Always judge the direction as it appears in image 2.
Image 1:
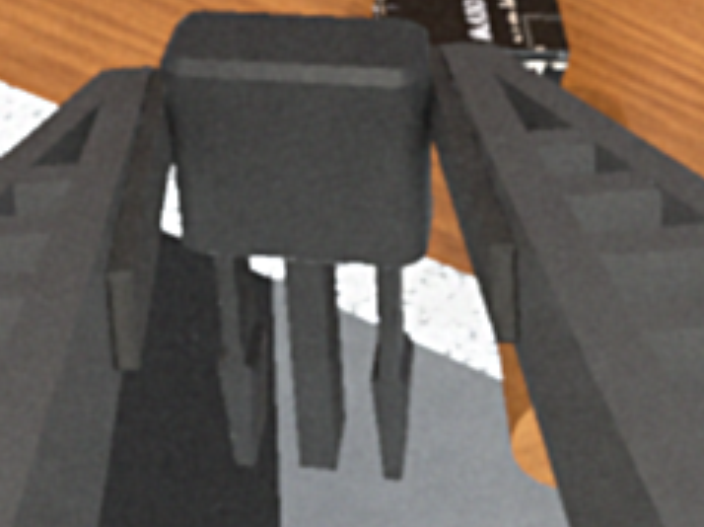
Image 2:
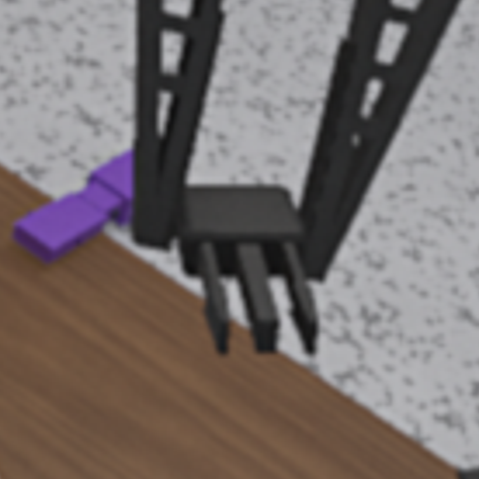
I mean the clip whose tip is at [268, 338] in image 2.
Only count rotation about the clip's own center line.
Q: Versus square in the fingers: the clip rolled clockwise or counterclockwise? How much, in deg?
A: 12 degrees counterclockwise
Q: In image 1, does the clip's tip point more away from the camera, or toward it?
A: Away
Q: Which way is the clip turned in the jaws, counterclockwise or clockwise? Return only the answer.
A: Counterclockwise
